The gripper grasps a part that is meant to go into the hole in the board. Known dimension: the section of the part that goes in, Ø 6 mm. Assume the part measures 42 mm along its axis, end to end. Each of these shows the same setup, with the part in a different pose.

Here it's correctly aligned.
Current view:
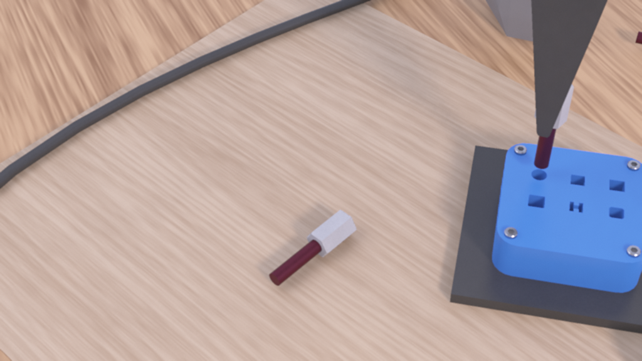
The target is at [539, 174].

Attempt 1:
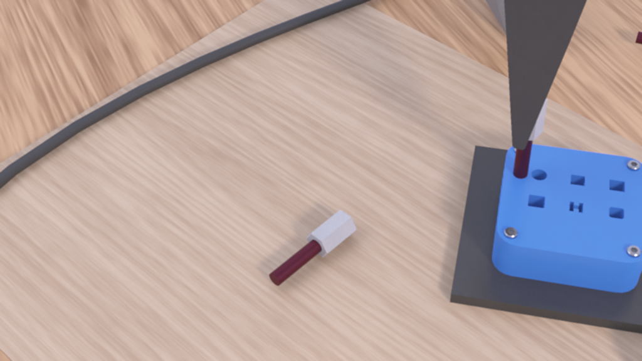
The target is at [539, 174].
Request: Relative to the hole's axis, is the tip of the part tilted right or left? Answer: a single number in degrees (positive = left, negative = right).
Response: -1
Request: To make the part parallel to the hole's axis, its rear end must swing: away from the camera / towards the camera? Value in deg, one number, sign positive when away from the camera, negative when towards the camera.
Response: 2
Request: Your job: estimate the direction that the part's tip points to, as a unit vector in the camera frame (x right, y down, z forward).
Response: [0.05, 0.68, 0.73]

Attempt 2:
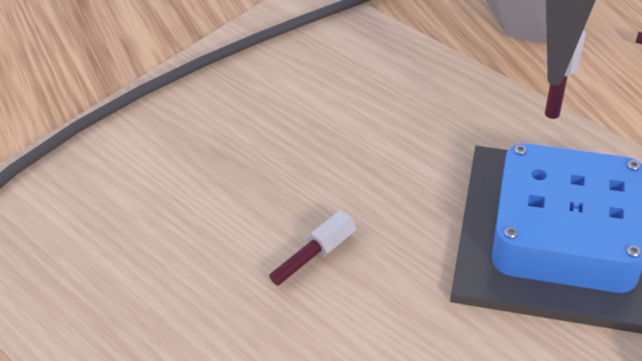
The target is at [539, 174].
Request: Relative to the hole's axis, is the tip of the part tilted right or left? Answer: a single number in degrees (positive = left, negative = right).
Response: 0
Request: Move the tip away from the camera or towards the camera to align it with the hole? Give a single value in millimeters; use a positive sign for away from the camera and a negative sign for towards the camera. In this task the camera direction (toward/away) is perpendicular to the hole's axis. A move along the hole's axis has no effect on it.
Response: -6.6
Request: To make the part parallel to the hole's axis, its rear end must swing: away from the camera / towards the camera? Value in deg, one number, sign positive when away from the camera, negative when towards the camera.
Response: 2
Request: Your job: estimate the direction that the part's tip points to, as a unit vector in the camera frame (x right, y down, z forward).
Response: [0.04, 0.67, 0.74]

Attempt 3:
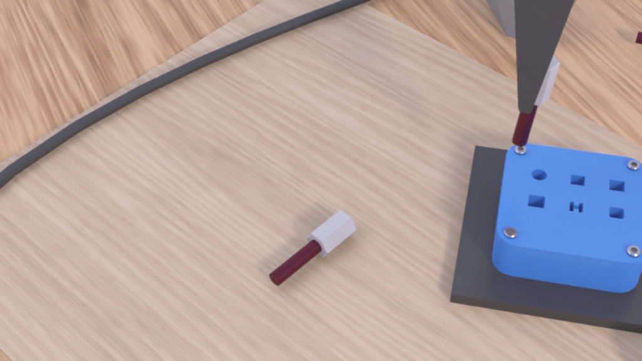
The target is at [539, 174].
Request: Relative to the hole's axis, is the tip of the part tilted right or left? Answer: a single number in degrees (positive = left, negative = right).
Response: 5
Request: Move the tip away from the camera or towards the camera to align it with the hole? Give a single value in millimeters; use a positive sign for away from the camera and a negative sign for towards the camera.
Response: 3.4
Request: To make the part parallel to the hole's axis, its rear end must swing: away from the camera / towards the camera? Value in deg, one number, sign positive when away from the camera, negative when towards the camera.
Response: 1
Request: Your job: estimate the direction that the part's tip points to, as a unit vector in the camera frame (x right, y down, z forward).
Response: [-0.05, 0.67, 0.74]

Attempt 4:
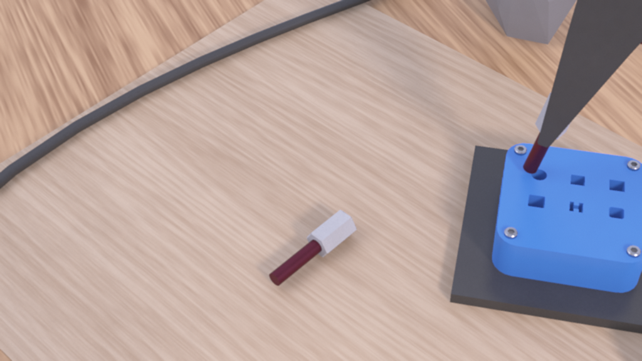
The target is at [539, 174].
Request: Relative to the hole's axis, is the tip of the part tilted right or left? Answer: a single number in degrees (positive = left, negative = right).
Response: 11
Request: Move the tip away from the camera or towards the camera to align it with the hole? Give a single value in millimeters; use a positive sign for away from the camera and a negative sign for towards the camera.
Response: -0.4
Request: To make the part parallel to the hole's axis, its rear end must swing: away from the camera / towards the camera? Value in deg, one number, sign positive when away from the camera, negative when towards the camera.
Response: 2
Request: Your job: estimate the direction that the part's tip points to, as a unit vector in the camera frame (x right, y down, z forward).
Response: [-0.15, 0.62, 0.77]

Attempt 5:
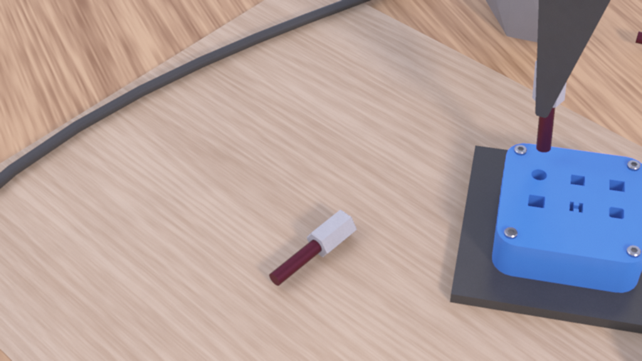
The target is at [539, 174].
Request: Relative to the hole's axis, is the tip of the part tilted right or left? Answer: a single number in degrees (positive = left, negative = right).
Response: -4
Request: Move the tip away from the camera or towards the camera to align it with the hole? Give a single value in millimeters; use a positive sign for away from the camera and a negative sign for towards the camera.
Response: -7.9
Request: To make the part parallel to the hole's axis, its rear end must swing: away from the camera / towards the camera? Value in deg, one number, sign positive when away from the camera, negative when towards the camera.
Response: -4
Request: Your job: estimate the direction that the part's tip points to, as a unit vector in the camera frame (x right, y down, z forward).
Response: [0.07, 0.76, 0.65]

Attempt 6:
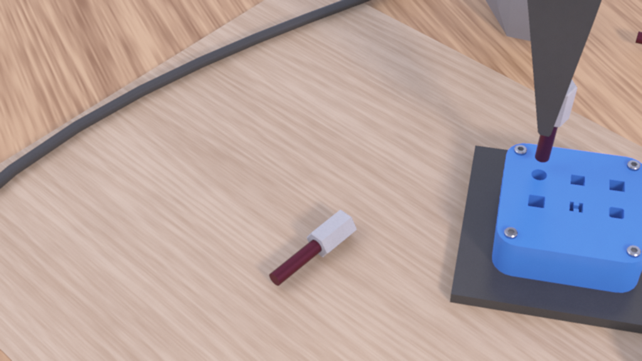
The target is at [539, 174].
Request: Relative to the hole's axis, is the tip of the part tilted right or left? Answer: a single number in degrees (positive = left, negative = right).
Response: 2
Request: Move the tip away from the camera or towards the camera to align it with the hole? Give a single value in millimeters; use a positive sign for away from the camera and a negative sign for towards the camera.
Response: -3.8
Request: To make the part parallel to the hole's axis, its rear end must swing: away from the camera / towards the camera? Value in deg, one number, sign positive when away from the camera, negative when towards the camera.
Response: 5
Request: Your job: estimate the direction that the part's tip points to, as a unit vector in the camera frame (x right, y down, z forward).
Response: [0.01, 0.62, 0.78]
